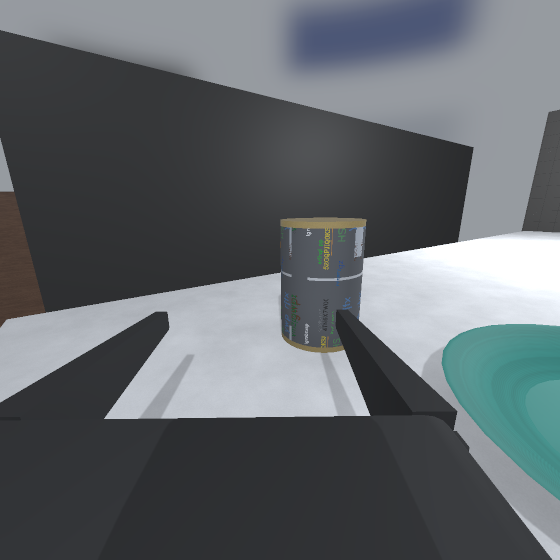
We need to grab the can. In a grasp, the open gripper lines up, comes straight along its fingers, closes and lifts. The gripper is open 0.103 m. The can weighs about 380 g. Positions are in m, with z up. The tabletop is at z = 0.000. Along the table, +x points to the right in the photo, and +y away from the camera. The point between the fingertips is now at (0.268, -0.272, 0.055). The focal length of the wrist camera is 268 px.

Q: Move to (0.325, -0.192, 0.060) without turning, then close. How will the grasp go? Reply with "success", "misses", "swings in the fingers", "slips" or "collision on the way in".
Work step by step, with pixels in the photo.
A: Open fingertips: (267, 277) and (381, 276)
Their height above the table: 0.060 m
Way in: clear.
The fingers overlap it by 0.028 m from their tips.
Width at the pads: 0.071 m
Once gripped, the pads press on it about 15° from head-on.
Weight: about 380 g
Center of mass: (320, 279)
The pads can hold that.
Answer: success
